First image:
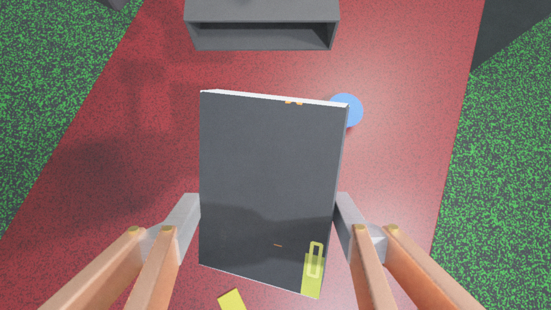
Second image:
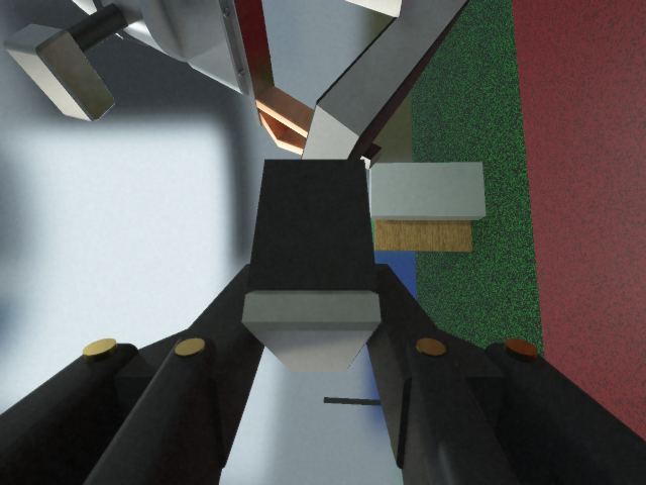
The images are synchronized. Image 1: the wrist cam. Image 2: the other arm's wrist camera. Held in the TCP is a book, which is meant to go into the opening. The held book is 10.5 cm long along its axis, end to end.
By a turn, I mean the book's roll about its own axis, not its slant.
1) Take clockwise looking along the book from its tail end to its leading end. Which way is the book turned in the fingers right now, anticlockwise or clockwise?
anticlockwise
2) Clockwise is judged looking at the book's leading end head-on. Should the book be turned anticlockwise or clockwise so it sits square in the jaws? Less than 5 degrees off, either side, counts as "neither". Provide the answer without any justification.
anticlockwise
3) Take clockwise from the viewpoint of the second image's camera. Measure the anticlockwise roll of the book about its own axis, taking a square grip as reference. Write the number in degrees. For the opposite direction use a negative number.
-18
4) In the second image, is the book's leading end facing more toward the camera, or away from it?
toward
